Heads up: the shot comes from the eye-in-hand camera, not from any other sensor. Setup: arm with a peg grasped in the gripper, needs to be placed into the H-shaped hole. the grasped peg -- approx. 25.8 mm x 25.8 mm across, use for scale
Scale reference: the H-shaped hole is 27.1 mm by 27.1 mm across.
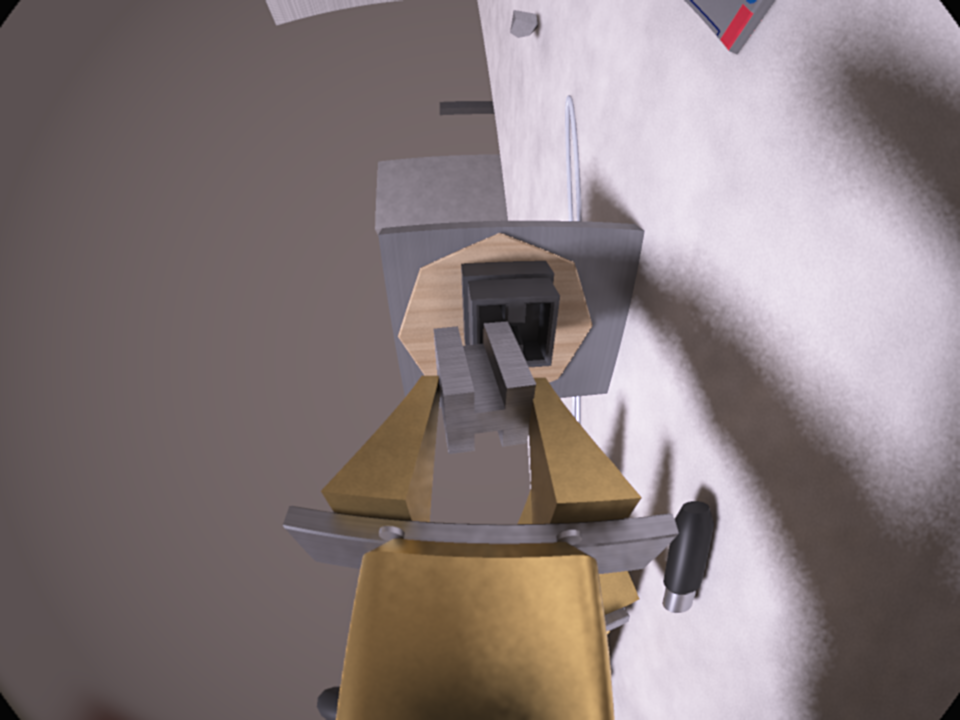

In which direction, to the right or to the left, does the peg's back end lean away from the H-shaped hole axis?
Right
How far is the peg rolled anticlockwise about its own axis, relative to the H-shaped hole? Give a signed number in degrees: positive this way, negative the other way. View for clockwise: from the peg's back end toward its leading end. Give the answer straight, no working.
-1.1
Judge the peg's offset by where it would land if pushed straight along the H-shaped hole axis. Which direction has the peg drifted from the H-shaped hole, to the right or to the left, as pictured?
It has drifted to the left.
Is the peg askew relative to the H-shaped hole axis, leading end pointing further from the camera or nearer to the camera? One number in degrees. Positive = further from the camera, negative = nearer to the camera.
-1.5
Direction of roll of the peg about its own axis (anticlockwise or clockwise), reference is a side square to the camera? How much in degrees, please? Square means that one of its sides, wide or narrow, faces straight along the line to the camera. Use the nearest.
Clockwise, 11.9 degrees
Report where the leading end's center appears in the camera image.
(471, 354)
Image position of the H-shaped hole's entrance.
(514, 335)
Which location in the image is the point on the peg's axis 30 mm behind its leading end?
(487, 414)
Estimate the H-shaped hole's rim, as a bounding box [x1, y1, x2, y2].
[479, 304, 551, 364]
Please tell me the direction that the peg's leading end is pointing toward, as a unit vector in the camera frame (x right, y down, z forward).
[-0.18, -0.61, 0.77]
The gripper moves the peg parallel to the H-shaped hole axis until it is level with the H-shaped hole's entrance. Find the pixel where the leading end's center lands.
(469, 341)
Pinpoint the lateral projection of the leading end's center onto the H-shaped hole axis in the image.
(518, 349)
